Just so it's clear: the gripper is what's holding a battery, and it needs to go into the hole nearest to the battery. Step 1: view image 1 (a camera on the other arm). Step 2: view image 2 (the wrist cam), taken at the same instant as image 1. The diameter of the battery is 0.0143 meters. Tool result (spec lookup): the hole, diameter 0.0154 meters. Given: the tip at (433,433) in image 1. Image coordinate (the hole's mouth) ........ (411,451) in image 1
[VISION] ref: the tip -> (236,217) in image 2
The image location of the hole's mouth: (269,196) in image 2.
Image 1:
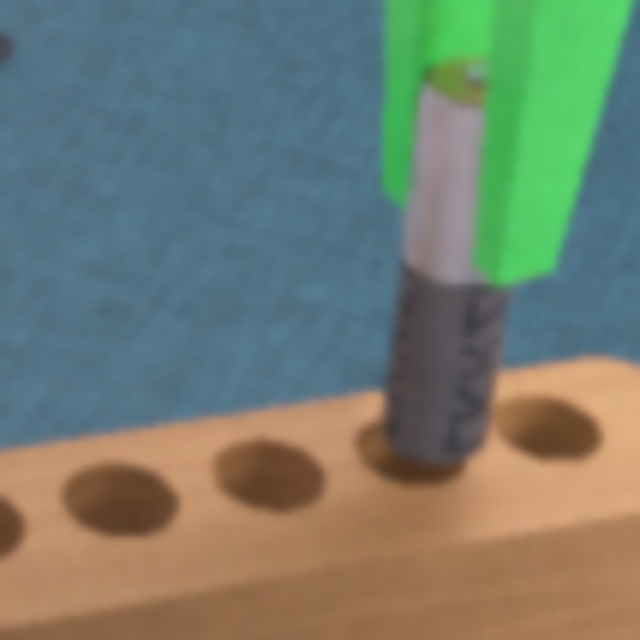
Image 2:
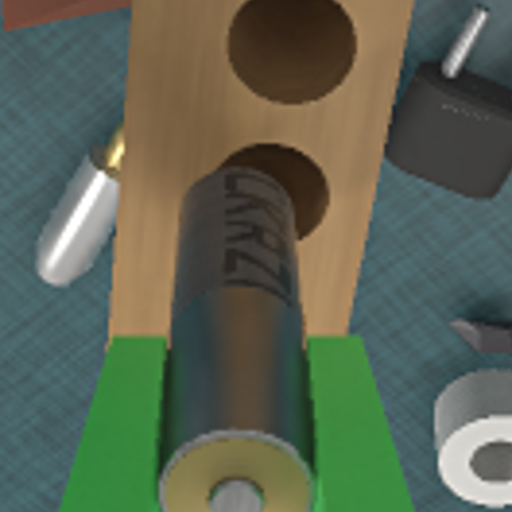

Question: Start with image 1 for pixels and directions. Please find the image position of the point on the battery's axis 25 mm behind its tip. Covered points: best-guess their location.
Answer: (457,267)
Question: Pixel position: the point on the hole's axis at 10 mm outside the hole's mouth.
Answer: (424,390)
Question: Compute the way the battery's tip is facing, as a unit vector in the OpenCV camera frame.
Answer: [-0.02, 0.79, 0.61]
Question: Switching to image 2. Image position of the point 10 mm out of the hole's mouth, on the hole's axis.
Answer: (265,238)
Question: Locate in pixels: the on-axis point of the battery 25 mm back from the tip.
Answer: (236,333)
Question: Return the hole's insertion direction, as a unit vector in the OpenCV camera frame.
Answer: [0.06, -0.53, 0.84]
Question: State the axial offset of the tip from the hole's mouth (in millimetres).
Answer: 6
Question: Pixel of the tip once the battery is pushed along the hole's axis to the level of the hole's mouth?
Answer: (239,194)
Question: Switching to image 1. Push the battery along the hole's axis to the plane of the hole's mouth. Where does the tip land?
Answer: (425,467)
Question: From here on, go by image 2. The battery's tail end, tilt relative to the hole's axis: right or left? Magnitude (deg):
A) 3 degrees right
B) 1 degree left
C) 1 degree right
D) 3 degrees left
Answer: A
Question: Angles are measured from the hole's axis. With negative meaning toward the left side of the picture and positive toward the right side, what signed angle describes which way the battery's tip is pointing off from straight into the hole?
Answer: -3°
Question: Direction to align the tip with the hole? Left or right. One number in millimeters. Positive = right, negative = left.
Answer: 4
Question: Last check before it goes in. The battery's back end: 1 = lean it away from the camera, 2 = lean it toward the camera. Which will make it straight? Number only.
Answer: 1
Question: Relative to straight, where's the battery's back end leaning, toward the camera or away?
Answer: It's leaning toward the camera.
